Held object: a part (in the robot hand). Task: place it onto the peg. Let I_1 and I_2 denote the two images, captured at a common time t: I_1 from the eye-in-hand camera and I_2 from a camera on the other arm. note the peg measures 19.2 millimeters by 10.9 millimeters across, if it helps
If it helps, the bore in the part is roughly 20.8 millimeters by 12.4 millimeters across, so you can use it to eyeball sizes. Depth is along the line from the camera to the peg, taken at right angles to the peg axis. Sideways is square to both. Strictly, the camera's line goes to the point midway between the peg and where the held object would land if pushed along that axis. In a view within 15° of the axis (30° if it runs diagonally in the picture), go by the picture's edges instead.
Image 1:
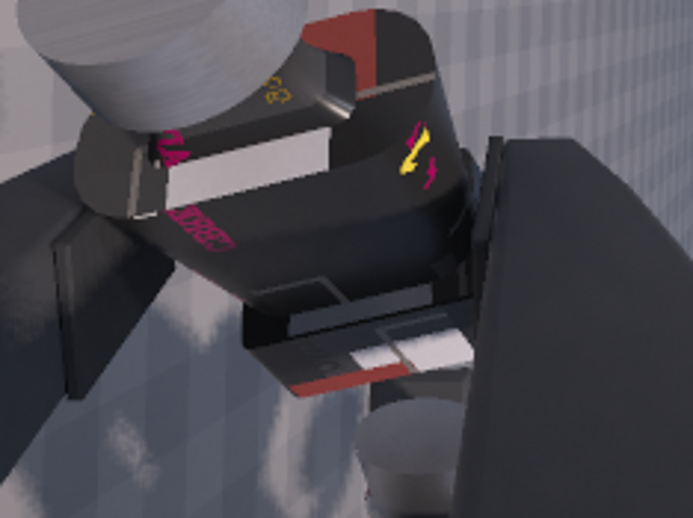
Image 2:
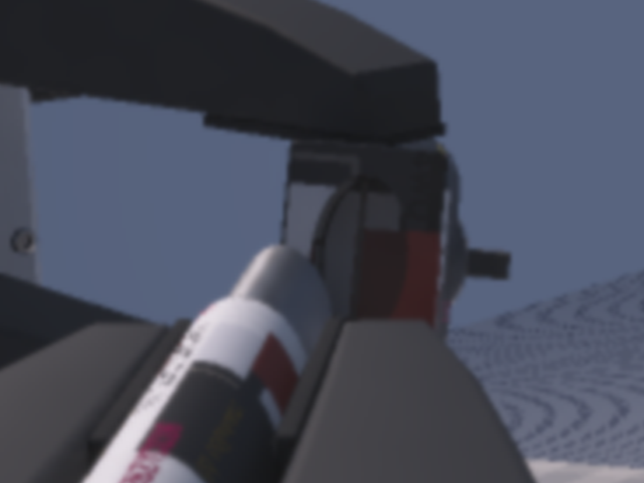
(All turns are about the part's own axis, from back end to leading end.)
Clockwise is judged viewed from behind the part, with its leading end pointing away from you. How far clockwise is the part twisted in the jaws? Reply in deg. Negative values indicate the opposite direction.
-5
